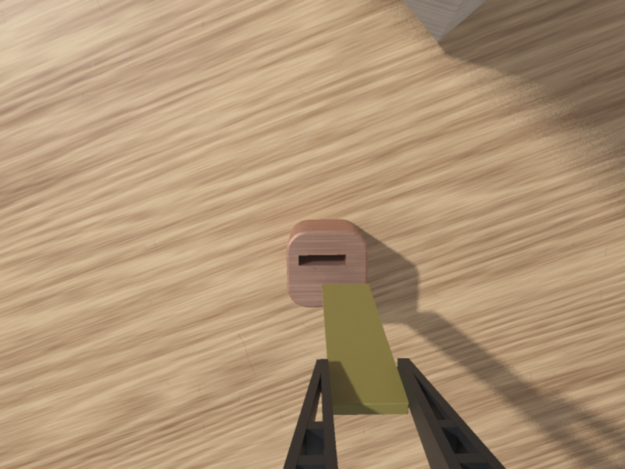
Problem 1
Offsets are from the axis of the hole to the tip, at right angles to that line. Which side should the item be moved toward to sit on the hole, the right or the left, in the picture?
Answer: left
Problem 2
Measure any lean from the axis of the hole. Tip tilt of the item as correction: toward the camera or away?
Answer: As correction, the tip should be tilted 6° away from the camera.
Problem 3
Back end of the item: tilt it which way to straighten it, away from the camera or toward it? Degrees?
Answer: Toward the camera, 6°
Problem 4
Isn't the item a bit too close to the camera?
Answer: No
